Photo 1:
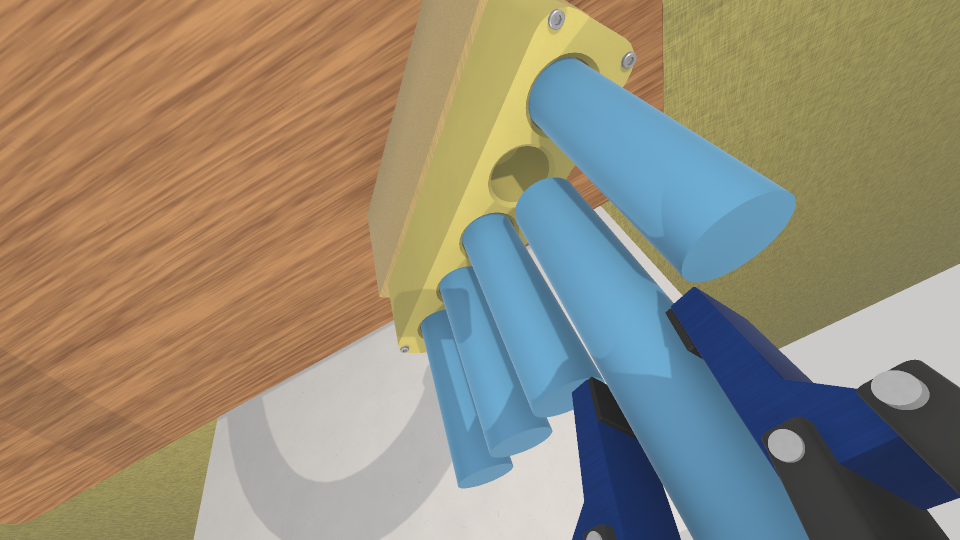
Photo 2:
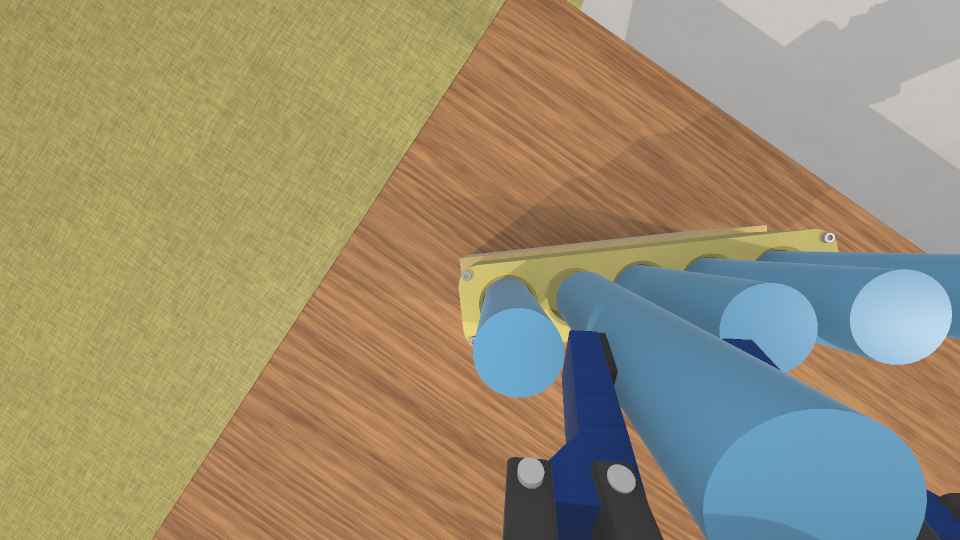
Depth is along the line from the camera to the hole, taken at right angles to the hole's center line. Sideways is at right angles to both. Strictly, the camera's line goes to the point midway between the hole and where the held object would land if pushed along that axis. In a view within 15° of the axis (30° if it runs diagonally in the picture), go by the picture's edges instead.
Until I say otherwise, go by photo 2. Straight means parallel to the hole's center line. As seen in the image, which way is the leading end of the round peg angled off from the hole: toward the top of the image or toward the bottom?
top
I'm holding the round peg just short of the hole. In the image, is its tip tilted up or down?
Up
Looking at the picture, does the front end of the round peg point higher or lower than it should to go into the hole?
higher
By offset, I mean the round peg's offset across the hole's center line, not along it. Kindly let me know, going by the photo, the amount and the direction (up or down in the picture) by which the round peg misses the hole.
Up, 2.5 mm
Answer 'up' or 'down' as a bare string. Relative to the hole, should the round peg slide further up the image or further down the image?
down
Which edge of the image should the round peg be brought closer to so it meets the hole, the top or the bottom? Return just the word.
bottom
